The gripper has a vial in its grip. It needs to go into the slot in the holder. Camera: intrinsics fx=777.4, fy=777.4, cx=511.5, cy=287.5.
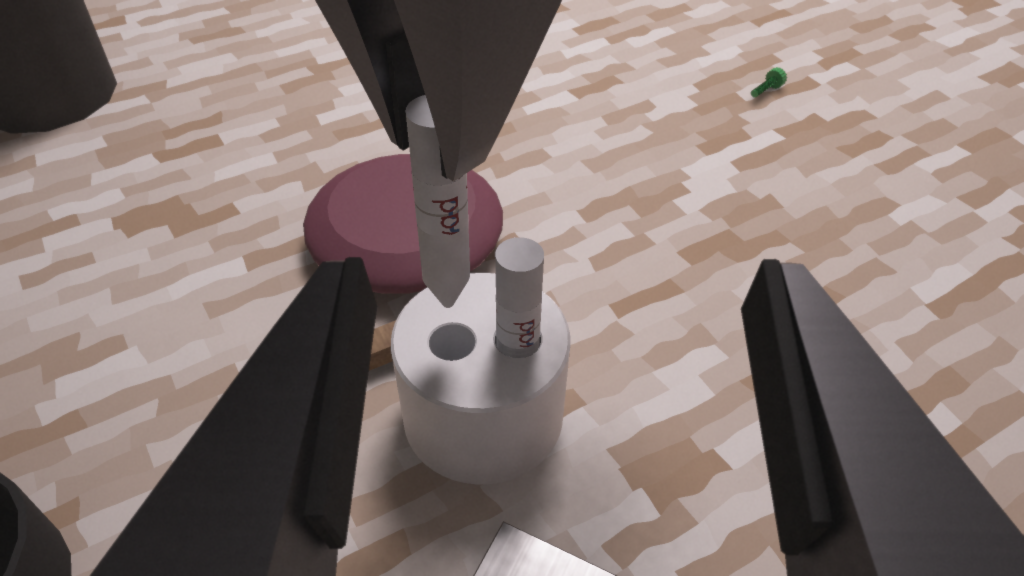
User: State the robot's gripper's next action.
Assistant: It's lined up and straight, so guide it straight in.
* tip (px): (448, 303)
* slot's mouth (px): (452, 341)
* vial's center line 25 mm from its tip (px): (444, 250)
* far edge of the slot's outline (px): (450, 323)
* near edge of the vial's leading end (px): (448, 307)
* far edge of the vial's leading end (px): (447, 299)
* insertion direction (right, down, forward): [-0.01, 0.68, 0.73]
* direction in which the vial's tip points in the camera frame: [-0.01, 0.68, 0.73]
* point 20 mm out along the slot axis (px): (449, 304)
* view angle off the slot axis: 39 degrees

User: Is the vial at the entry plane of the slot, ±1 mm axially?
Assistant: no
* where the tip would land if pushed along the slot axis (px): (451, 341)
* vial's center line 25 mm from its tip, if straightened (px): (444, 250)
